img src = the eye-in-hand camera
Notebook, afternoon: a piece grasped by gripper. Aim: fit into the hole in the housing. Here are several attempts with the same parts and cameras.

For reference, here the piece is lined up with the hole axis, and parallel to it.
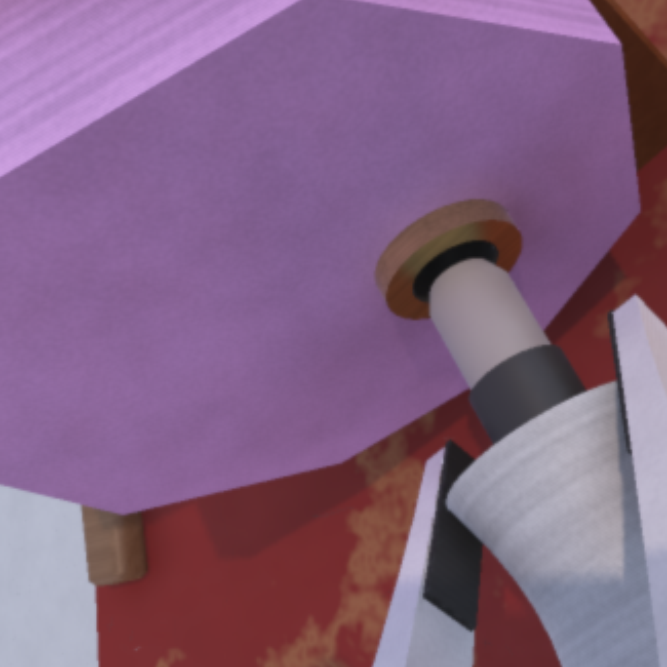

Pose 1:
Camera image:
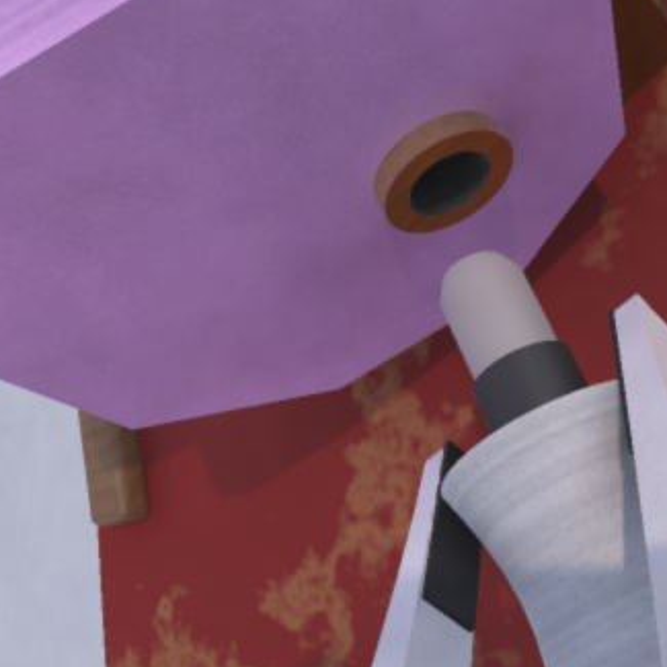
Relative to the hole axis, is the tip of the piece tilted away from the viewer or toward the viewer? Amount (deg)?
Away, 3°
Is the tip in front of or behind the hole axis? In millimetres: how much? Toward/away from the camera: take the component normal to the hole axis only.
In front, 3 mm
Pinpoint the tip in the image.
(473, 272)
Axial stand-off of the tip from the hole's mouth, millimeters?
19 mm

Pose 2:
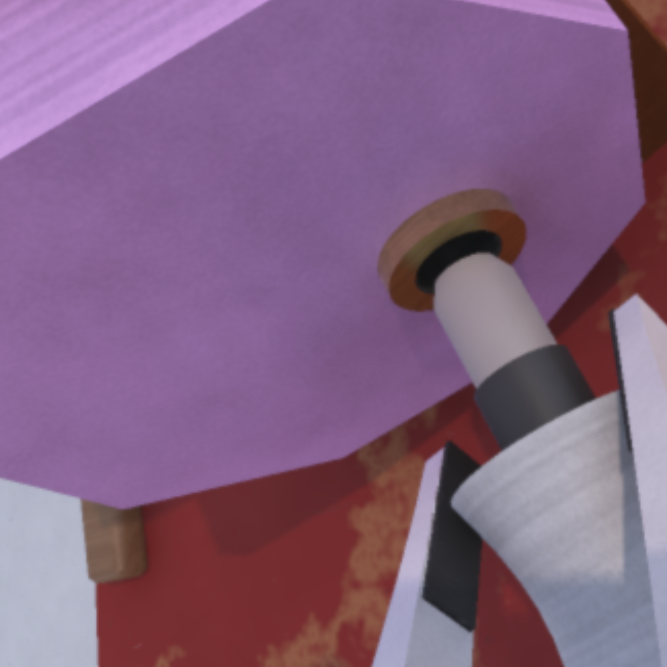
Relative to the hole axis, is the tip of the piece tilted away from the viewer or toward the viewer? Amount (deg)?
Toward, 4°
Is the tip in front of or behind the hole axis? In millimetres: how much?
0 mm
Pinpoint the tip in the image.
(465, 274)
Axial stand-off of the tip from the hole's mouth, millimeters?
2 mm

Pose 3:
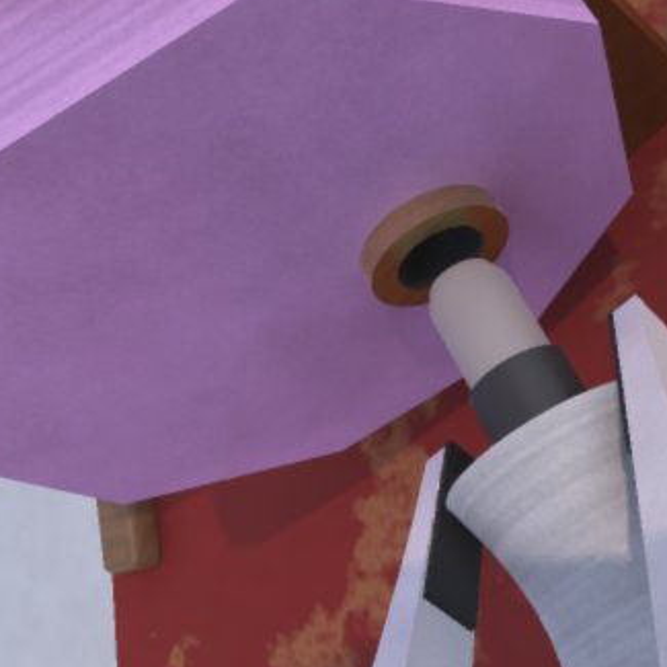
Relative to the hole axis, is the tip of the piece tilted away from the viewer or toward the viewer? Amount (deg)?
0°
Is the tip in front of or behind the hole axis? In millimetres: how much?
Behind, 2 mm
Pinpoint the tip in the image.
(460, 280)
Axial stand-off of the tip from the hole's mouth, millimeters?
4 mm

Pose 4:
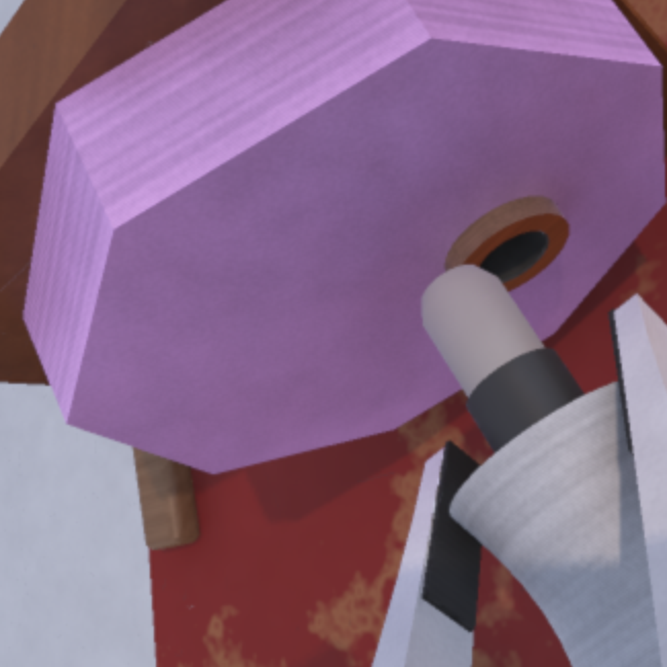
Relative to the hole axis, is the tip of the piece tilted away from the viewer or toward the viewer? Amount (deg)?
0°
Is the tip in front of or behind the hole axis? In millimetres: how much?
In front, 24 mm
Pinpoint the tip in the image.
(451, 287)
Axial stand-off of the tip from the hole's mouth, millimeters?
10 mm

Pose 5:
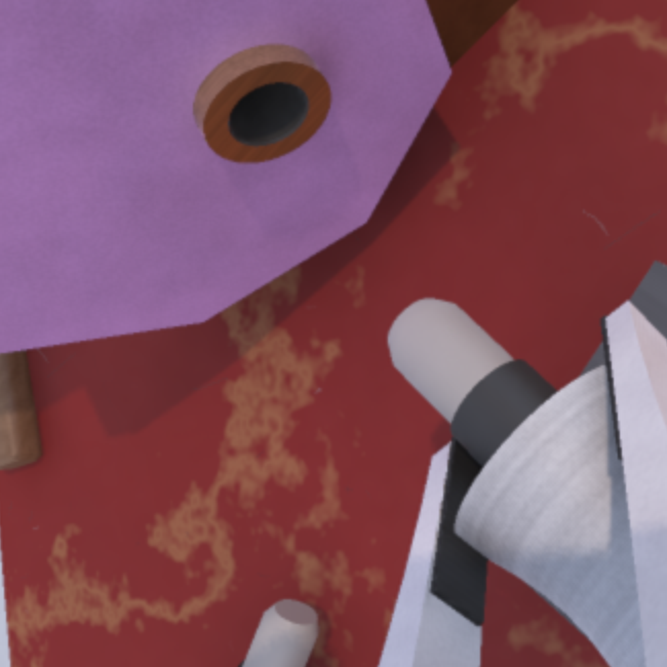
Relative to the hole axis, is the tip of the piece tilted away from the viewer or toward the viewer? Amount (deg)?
Away, 8°
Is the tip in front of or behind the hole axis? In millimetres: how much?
In front, 4 mm
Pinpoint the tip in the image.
(414, 324)
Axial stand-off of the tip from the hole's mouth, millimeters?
55 mm

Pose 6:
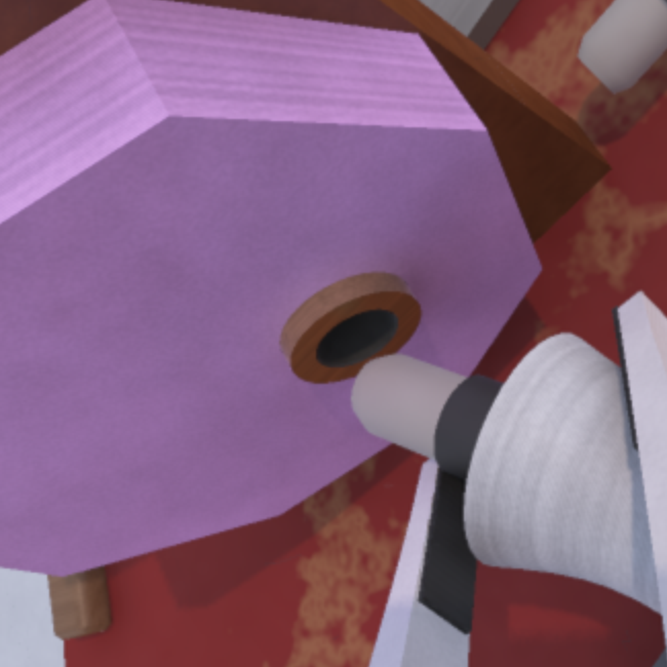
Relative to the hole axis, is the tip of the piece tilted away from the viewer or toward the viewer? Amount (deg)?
Away, 17°
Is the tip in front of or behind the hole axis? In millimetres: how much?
0 mm
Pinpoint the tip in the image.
(373, 388)
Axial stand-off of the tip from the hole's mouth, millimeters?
10 mm

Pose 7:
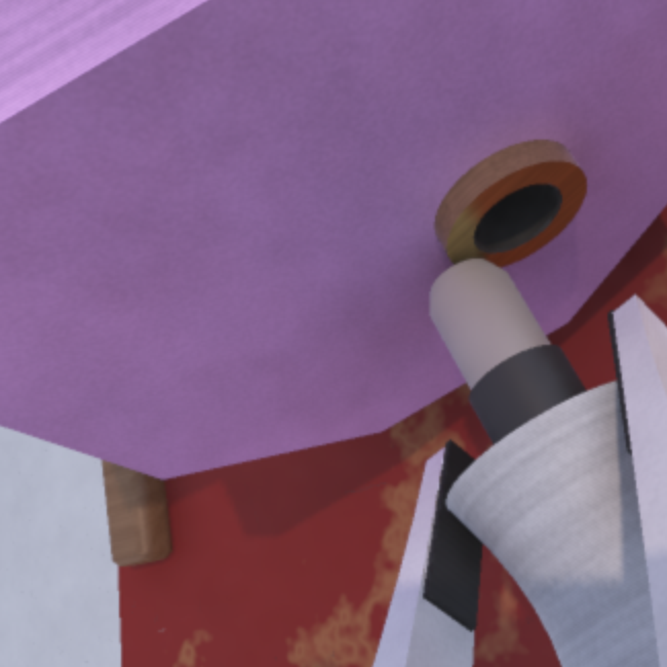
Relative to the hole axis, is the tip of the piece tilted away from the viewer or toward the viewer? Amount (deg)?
0°
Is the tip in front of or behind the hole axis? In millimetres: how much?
Behind, 6 mm
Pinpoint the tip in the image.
(460, 280)
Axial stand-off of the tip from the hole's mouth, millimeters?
1 mm
